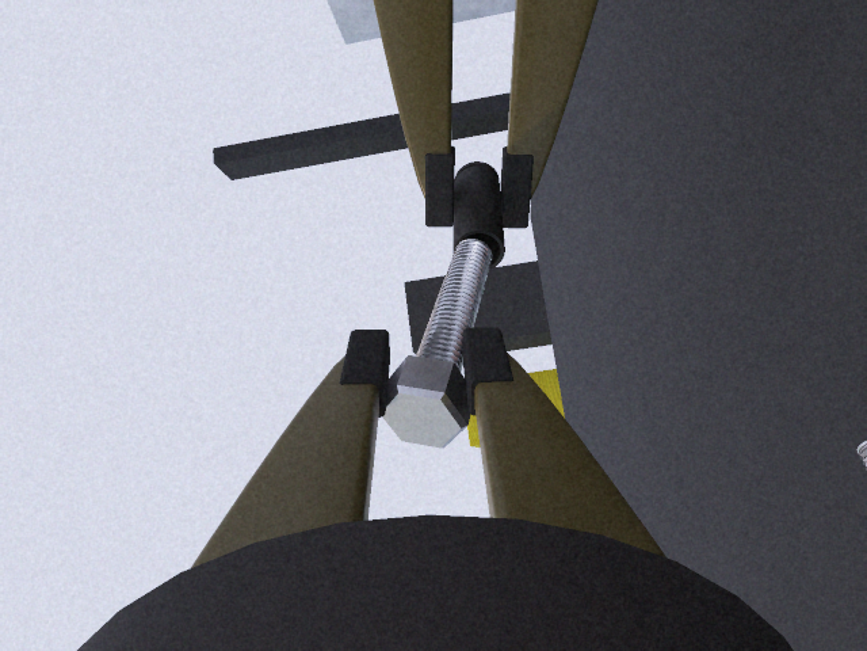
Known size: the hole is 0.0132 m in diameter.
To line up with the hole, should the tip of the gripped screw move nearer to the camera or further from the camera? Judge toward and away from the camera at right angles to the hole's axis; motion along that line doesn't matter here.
Further
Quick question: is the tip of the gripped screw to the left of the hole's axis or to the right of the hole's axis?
Left
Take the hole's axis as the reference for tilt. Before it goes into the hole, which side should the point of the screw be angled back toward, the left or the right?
It should be angled back toward the left.
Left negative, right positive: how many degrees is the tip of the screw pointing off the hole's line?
10.9°
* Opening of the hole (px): (478, 251)
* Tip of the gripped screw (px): (473, 254)
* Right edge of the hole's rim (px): (500, 250)
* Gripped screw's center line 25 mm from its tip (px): (457, 304)
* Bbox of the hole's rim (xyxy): [457, 233, 500, 268]
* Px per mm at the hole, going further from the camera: 2.7
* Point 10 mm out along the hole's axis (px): (479, 270)
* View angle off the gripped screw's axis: 35.3°
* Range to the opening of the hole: 20.5 cm
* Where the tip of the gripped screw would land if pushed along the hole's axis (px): (473, 248)
